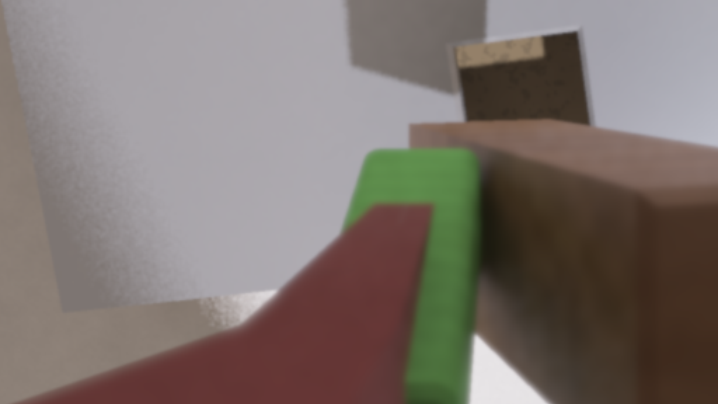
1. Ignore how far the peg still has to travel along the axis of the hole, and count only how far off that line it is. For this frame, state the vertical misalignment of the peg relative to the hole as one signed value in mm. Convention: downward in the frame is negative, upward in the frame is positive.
-5.5 mm
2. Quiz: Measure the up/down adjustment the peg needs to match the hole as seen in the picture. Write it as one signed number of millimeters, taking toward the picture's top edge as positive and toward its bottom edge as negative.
+5.5 mm
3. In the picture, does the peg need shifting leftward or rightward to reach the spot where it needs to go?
It needs shifting rightward.
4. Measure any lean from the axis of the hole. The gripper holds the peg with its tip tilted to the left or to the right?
The tip is tilted to the left.
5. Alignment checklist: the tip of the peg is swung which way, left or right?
left
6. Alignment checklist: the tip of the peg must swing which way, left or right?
right
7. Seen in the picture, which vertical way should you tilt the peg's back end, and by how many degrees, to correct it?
Down, 5°
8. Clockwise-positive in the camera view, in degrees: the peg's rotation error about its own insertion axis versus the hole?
8°
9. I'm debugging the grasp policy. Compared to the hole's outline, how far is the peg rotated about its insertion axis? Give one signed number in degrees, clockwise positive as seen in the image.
8°
